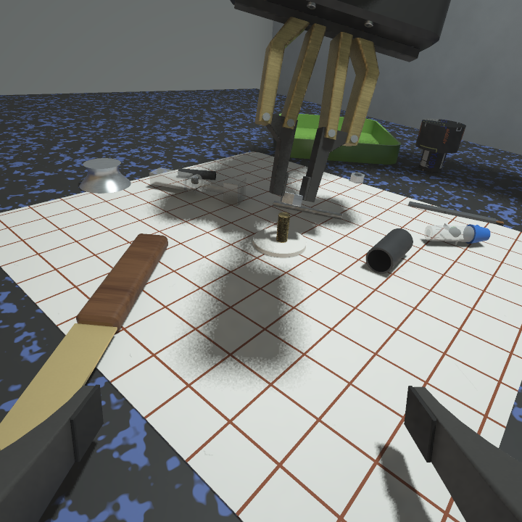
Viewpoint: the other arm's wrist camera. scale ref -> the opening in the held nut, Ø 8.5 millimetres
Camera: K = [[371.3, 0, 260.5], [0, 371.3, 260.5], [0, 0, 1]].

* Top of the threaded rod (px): (284, 214)
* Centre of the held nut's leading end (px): (290, 203)
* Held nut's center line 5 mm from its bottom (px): (292, 196)
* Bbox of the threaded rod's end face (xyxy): [278, 212, 290, 217]
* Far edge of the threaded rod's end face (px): (284, 212)
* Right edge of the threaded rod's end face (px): (290, 215)
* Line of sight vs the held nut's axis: 86°
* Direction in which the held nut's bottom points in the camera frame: [-0.21, 0.95, 0.23]
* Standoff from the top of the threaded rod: 6.3 mm
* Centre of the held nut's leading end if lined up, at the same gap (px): (285, 205)
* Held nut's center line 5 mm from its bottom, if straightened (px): (291, 196)

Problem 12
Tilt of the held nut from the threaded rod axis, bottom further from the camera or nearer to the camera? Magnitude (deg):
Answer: Nearer, 19°

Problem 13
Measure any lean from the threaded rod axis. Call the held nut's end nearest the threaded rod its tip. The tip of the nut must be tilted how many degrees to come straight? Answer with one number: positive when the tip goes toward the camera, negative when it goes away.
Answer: -19°
